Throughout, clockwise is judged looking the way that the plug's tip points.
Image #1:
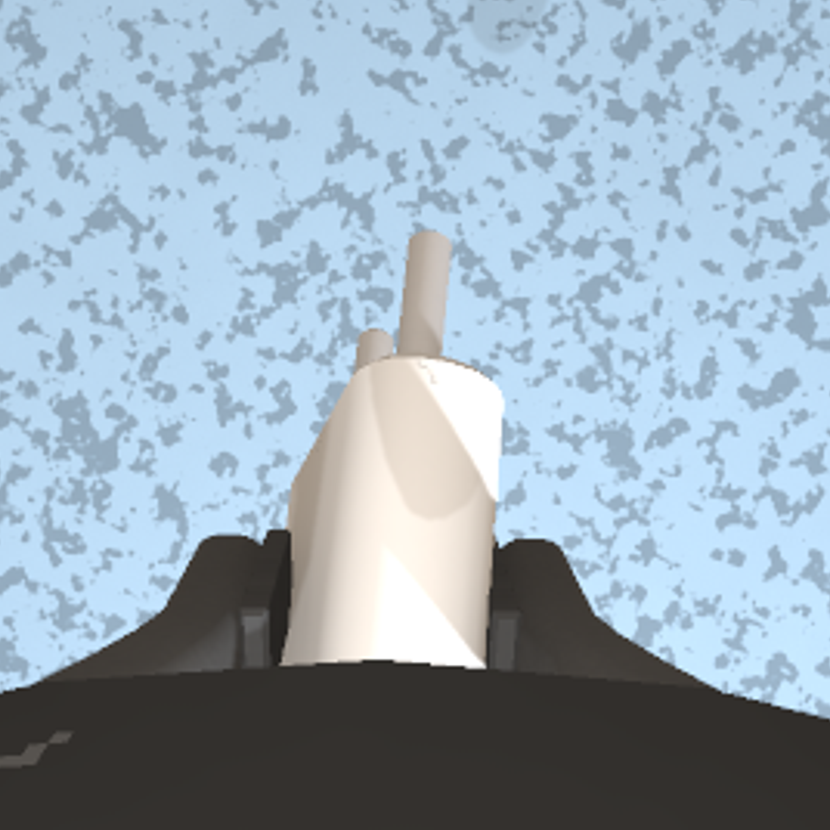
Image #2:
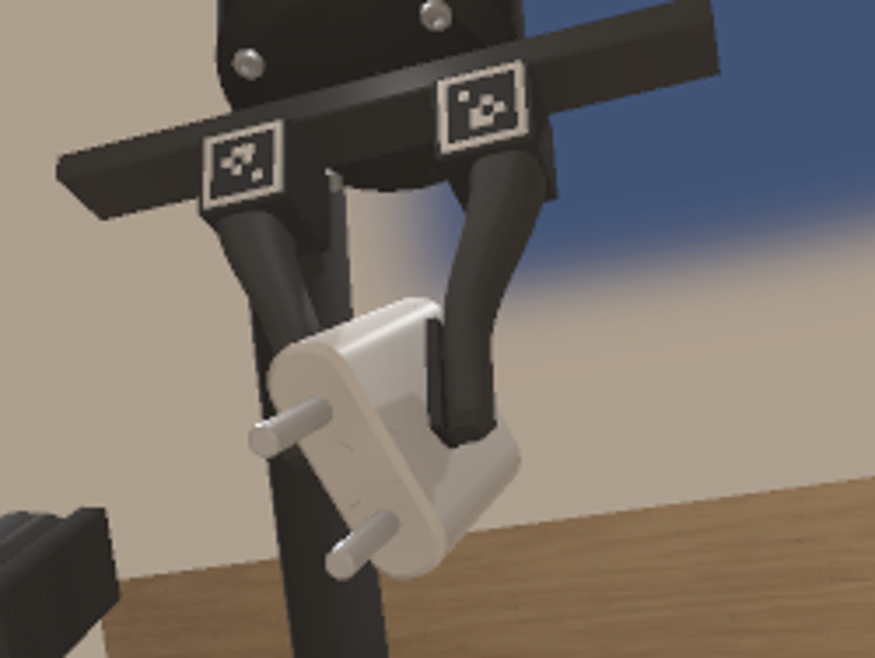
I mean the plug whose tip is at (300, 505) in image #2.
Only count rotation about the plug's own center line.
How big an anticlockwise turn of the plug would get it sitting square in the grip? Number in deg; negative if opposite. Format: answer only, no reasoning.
+17
